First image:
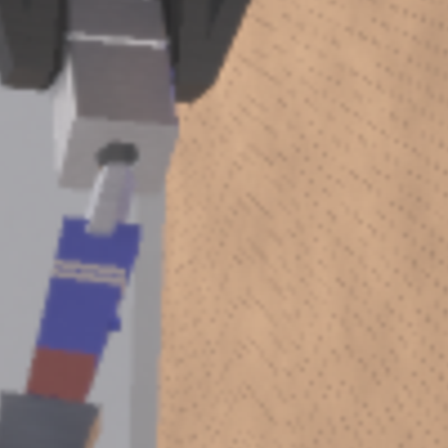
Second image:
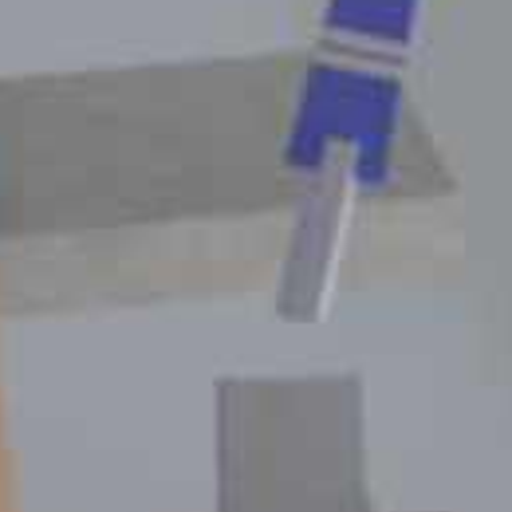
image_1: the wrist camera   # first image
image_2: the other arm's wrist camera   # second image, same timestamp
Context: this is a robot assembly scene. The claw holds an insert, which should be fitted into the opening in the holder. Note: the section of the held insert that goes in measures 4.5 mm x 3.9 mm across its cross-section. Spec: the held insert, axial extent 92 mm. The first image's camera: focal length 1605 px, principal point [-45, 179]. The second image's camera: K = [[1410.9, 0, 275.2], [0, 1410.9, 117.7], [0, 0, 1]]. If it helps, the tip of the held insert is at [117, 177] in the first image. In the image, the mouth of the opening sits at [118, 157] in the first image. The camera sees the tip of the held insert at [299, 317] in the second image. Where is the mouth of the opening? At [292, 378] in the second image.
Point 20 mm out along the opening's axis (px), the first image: [131, 287]
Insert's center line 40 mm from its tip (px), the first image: [60, 378]
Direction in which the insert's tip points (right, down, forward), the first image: [0.22, -0.47, 0.86]
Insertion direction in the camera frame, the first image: [0.00, -0.72, 0.70]
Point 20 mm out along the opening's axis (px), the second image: [286, 149]
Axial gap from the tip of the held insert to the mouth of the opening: 5.1 mm
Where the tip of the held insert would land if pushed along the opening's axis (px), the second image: [301, 377]
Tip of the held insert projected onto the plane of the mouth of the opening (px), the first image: [114, 146]
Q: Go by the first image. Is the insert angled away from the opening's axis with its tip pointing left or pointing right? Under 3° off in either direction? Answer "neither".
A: Right
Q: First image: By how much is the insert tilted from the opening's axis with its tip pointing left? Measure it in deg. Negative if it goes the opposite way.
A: -10.2
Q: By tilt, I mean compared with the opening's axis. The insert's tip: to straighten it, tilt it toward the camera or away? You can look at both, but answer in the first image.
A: Toward, by 18.8°.
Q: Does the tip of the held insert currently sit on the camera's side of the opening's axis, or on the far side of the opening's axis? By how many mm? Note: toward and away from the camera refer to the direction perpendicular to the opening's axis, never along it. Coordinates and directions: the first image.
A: Camera's side, 1.9 mm
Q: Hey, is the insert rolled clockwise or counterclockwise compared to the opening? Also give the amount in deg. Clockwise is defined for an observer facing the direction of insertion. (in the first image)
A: Hard to tell from this view: somewhere between 25.0° clockwise and 14.0° counterclockwise. A closer look or another angle would help.
